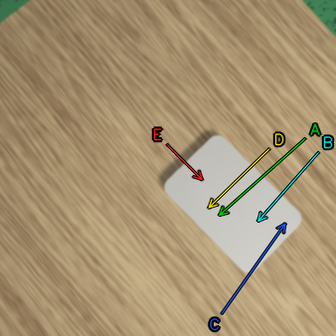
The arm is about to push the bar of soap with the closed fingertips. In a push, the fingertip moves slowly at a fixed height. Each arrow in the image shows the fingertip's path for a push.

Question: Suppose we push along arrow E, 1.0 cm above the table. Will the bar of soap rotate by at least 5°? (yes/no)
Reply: no
